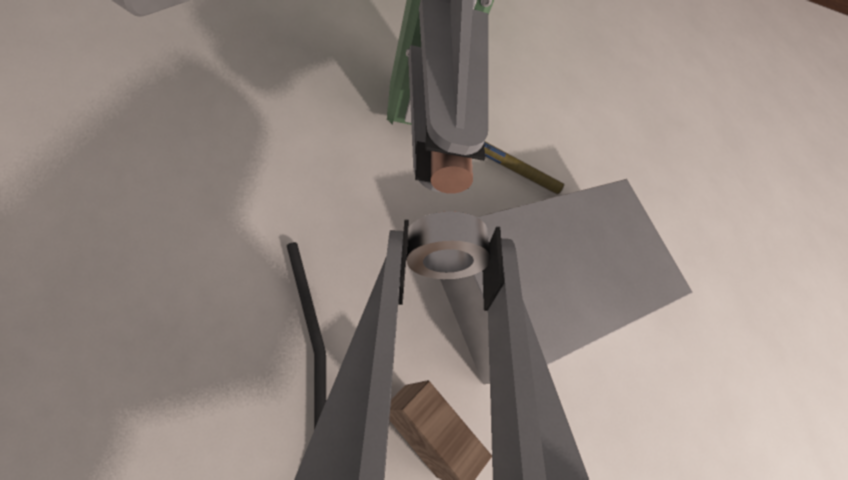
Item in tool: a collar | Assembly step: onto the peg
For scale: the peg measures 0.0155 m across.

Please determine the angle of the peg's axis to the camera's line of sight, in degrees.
50.6
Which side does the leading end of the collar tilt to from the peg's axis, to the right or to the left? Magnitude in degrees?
1.4 degrees left
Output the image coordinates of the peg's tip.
(451, 180)
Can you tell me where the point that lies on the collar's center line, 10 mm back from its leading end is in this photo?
(448, 259)
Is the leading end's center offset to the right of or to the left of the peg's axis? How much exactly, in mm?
2.0 mm left
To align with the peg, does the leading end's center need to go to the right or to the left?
right
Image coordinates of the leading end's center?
(447, 233)
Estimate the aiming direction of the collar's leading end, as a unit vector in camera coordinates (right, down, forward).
[0.00, -0.87, 0.50]
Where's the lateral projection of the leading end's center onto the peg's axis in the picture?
(453, 231)
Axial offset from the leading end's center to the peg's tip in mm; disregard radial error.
22.3 mm
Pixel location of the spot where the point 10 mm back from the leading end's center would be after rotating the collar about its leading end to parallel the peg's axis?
(447, 259)
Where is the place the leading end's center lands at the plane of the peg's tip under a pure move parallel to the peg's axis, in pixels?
(446, 182)
